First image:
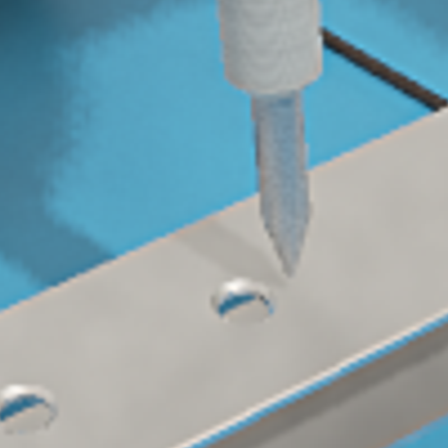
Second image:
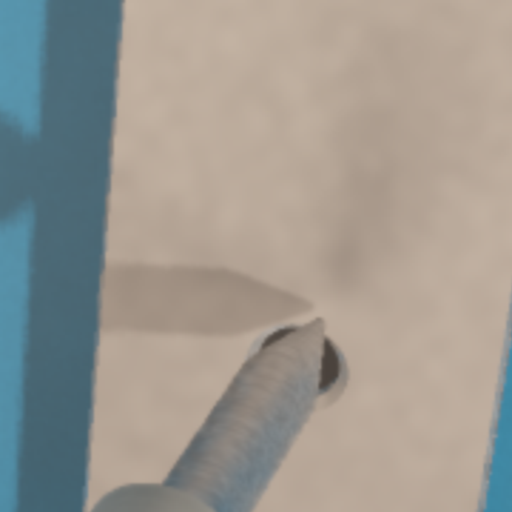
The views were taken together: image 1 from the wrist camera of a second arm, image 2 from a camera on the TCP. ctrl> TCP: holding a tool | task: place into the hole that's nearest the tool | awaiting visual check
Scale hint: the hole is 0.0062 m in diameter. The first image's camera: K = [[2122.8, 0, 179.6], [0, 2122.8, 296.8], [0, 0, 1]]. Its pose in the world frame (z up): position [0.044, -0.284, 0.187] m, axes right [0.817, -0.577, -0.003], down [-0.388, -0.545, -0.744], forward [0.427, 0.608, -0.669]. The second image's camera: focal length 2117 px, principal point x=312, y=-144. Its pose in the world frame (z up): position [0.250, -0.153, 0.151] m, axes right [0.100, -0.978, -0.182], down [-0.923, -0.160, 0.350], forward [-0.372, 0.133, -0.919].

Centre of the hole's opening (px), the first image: x=243, y=302
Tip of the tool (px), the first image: x=291, y=276
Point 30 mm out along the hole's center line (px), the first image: x=248, y=96
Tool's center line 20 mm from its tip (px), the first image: x=278, y=129
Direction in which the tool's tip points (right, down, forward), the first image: [0.10, 0.82, 0.56]
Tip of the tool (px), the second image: x=319, y=322
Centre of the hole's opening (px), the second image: x=296, y=369
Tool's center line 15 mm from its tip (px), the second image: x=243, y=441
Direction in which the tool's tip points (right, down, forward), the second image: [0.34, -0.32, 0.88]
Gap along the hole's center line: 2.1 mm
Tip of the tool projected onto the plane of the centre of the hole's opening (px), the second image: x=325, y=306
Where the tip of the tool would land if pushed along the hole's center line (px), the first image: x=290, y=290
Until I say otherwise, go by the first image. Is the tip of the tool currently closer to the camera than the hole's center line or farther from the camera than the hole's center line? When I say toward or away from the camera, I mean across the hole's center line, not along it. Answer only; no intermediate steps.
Farther
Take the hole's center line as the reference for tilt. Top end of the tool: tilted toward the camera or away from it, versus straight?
Away
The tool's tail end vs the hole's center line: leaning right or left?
Left
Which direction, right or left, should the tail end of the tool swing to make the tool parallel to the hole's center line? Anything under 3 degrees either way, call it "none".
Right
